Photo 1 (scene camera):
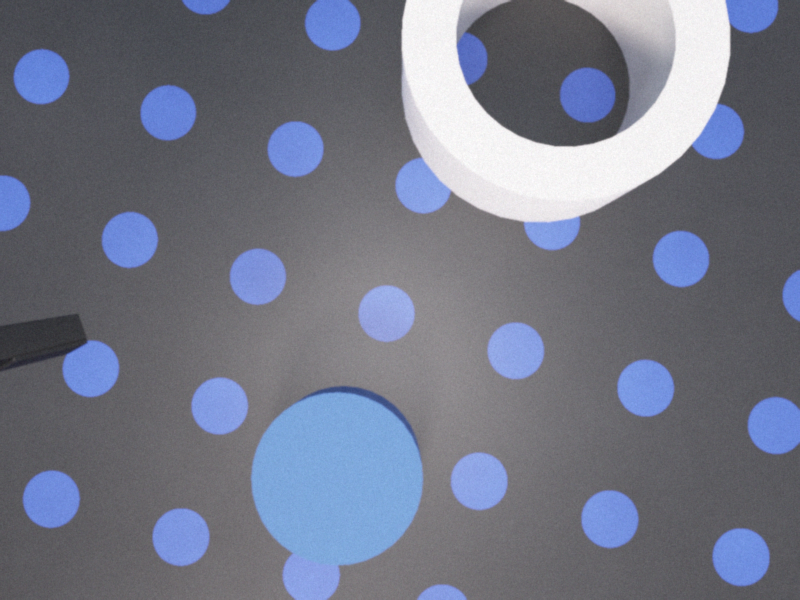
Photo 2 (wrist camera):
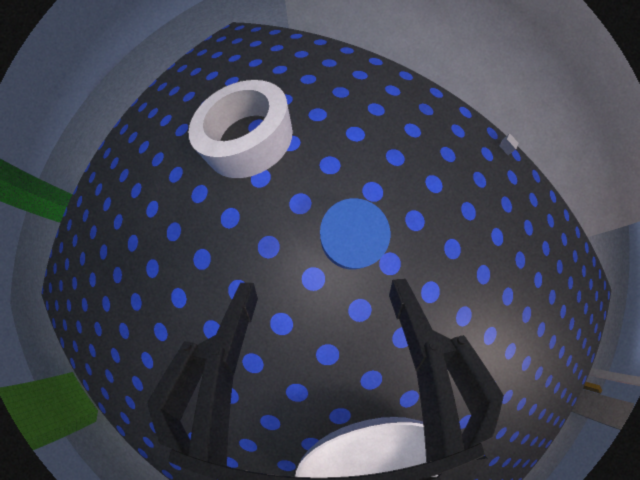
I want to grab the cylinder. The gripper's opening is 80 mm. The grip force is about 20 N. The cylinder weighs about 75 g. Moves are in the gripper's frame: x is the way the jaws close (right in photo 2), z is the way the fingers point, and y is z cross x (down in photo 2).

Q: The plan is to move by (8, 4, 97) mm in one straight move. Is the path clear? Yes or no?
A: No

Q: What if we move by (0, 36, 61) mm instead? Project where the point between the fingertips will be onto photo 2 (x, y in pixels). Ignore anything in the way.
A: (322, 274)

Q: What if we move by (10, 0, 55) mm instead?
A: (335, 242)

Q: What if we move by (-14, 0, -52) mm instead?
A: (292, 373)
